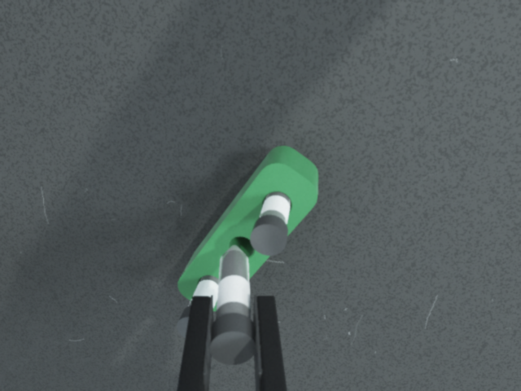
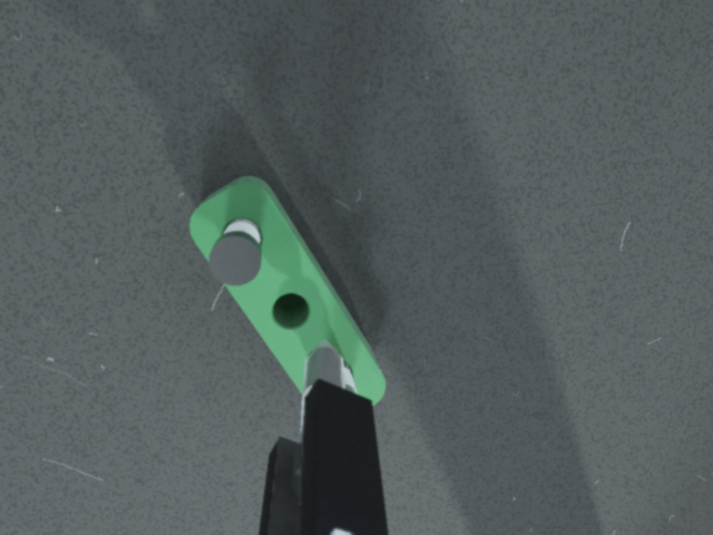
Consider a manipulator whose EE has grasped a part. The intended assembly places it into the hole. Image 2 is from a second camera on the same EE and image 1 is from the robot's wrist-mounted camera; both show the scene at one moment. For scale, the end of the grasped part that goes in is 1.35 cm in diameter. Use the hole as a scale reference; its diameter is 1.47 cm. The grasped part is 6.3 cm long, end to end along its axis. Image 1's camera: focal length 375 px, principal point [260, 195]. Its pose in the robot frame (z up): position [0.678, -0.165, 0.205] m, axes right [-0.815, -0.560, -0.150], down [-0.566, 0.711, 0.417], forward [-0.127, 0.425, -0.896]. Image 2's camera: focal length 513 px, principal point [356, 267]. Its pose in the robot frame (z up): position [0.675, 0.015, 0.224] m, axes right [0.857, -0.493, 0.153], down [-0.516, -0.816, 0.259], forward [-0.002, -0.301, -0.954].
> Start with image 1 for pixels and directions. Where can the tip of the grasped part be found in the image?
[234, 247]
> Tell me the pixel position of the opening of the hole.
[241, 248]
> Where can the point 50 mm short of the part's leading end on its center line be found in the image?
[233, 320]
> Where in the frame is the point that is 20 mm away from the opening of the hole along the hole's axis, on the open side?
[233, 269]
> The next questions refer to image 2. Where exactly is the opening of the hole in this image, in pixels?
[290, 311]
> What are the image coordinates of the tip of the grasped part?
[324, 343]
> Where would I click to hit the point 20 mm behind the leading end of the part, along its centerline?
[324, 377]
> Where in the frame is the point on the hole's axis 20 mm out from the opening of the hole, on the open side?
[292, 329]
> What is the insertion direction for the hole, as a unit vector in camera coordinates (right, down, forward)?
[-0.15, -0.26, 0.95]
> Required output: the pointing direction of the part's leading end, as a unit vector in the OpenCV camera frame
[-0.05, -0.43, 0.90]
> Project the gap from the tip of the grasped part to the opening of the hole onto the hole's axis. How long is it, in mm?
19.7 mm
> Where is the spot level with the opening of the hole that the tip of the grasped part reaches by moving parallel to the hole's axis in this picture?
[319, 324]
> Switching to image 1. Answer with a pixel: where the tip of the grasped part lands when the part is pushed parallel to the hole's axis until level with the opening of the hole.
[242, 228]
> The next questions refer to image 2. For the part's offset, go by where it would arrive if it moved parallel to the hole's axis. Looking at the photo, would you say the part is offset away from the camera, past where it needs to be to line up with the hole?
Yes
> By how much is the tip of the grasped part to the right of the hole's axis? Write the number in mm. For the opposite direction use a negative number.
10.5
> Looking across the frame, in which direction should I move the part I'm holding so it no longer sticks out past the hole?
To the left.
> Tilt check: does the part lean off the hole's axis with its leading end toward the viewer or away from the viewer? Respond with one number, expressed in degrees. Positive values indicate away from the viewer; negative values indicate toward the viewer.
-9.6
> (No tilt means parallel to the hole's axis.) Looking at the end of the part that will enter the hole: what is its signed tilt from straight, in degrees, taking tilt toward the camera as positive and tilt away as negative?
9.6°
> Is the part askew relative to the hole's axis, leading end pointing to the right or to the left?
Right
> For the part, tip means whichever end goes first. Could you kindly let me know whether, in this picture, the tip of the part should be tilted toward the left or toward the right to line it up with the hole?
The tip should be tilted toward the left.
